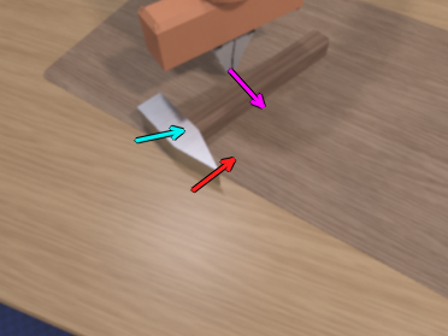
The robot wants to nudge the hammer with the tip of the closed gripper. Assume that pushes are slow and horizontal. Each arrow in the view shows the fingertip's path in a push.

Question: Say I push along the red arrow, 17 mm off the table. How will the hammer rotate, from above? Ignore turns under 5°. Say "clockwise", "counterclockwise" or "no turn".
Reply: counterclockwise
